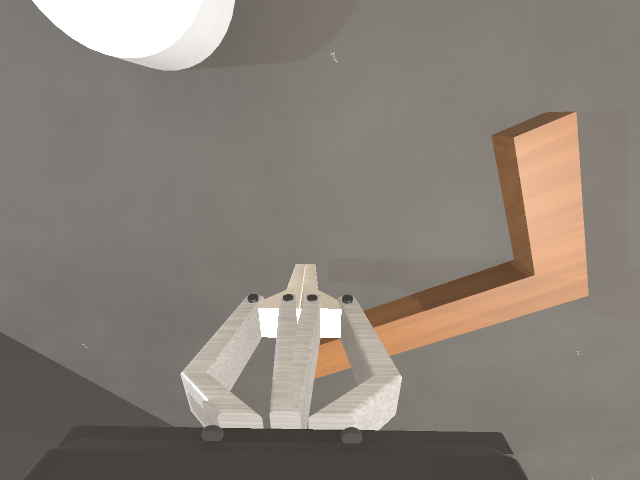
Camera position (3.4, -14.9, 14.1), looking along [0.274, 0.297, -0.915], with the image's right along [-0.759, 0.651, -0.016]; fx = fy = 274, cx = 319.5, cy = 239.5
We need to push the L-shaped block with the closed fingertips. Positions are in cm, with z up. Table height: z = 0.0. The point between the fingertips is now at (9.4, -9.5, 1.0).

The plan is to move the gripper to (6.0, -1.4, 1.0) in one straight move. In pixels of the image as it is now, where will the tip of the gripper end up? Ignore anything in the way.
(434, 332)

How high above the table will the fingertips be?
1.0 cm

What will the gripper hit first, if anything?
The L-shaped block
